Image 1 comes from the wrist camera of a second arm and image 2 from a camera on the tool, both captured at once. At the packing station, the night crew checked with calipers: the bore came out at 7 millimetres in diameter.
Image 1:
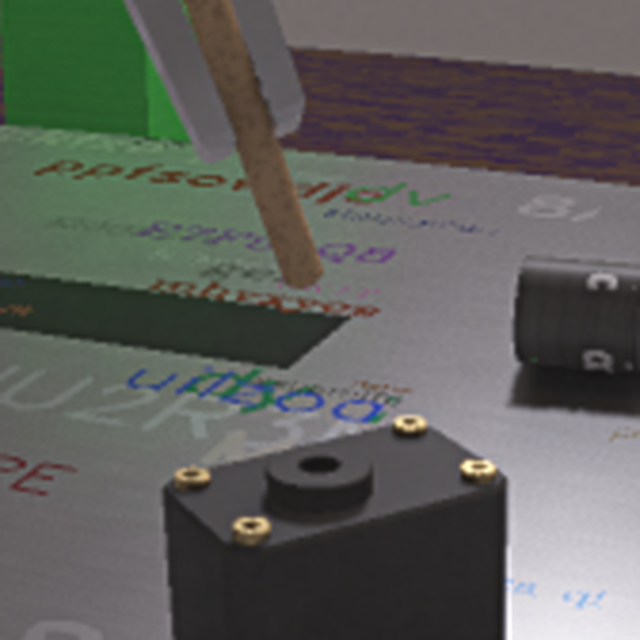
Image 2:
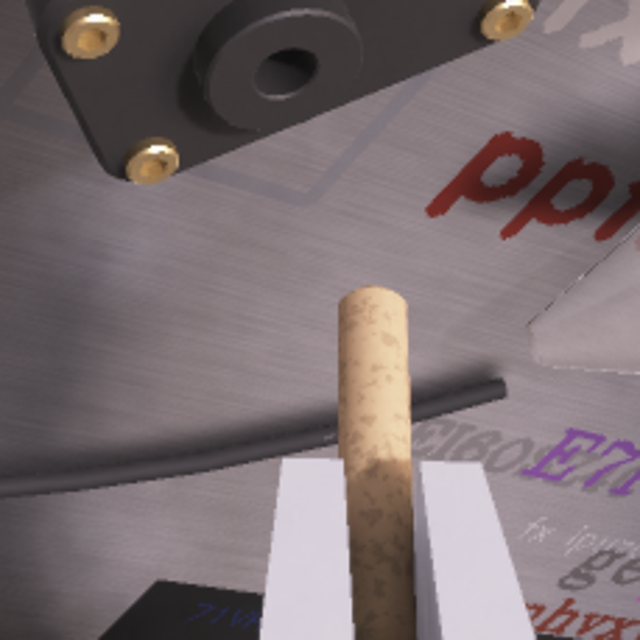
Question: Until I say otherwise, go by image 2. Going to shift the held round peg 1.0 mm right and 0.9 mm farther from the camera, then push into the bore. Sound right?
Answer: No. Swing the held round peg's tail end 18° right, pivoting on its tip. Then make that move, and push it straight in.
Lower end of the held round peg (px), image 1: x=306, y=281
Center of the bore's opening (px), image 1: x=319, y=464
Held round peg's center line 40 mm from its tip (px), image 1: x=225, y=54
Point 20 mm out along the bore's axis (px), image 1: x=316, y=351
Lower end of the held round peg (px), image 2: x=371, y=298
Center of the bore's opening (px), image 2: x=285, y=74
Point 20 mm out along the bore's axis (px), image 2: x=345, y=211
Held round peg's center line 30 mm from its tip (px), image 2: x=377, y=586
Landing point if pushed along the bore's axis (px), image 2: x=274, y=72
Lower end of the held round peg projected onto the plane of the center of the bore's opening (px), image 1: x=310, y=464
